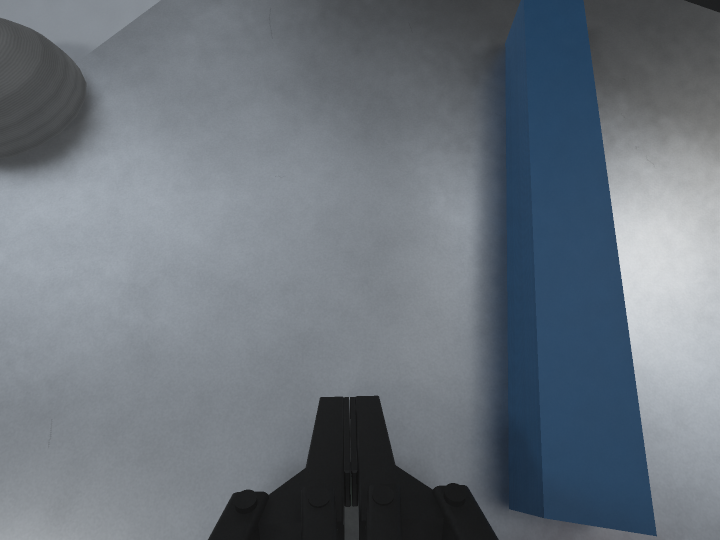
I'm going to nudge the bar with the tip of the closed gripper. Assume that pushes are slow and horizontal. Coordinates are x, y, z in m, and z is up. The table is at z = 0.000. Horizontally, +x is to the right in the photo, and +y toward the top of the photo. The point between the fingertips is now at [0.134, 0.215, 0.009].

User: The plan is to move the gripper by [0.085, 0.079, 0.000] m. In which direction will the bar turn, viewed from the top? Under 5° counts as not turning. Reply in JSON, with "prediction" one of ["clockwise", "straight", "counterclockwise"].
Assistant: {"prediction": "counterclockwise"}

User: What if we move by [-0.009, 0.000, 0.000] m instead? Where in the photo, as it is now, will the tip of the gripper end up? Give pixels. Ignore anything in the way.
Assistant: [320, 412]
